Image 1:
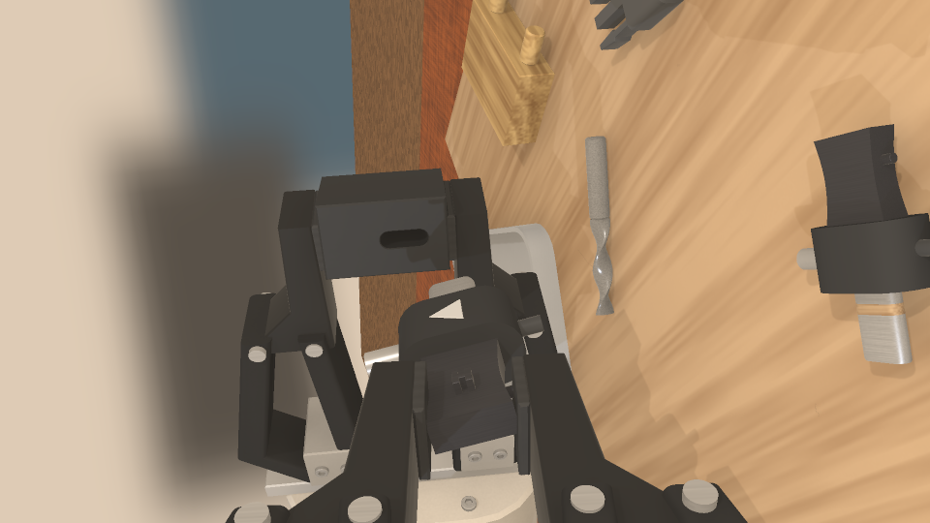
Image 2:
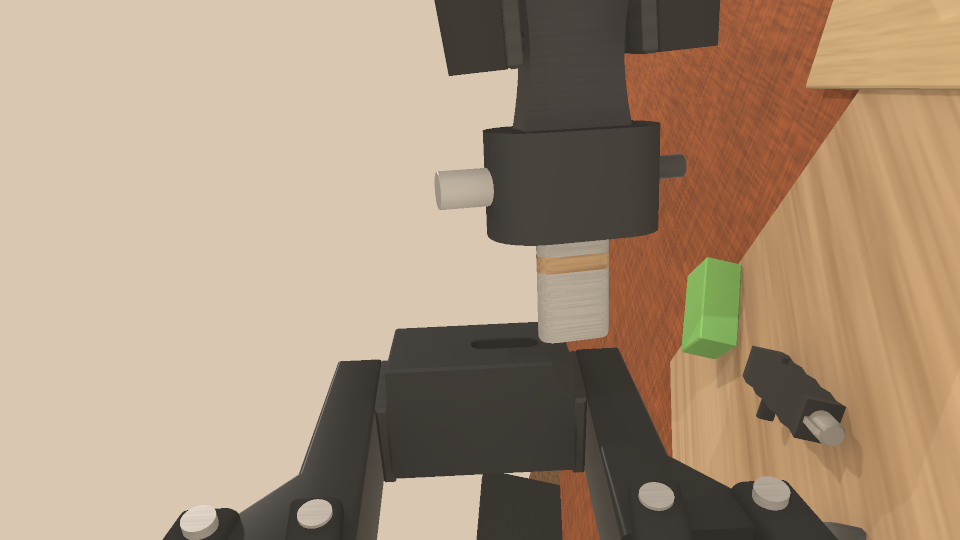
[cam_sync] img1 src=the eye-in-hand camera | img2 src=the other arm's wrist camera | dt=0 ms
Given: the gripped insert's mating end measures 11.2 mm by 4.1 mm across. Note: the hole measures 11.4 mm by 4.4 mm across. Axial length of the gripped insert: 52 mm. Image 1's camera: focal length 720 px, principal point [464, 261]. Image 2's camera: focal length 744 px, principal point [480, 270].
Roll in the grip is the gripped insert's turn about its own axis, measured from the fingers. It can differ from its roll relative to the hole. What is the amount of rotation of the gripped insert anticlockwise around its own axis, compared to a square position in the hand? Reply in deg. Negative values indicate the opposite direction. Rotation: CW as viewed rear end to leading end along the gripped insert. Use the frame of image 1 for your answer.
11.4
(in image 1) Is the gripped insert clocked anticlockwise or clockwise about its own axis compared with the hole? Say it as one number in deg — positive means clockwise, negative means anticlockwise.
-11.3
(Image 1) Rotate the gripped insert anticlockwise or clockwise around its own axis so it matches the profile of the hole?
clockwise
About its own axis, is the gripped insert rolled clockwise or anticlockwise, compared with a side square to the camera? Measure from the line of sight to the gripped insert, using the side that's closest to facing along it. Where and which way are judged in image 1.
anticlockwise
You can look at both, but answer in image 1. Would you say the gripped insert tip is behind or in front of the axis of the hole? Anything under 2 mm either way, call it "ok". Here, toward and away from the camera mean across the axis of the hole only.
behind
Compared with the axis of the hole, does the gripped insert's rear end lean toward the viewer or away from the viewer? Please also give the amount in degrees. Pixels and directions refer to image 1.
toward, 1.3°
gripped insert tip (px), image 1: [451, 287]
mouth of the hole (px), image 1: [404, 239]
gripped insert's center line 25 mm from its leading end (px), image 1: [460, 343]
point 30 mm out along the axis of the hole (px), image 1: [406, 303]
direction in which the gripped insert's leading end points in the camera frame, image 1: [-0.09, -0.44, 0.90]
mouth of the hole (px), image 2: [505, 342]
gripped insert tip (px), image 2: [573, 336]
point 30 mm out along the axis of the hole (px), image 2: [498, 167]
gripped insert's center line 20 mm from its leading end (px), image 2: [572, 208]
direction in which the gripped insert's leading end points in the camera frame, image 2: [0.04, 0.96, 0.26]
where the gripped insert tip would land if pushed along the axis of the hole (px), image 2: [574, 366]
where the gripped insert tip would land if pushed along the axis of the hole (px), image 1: [450, 277]
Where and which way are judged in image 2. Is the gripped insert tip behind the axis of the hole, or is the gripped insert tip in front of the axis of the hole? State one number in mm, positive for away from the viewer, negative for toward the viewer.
-10.3
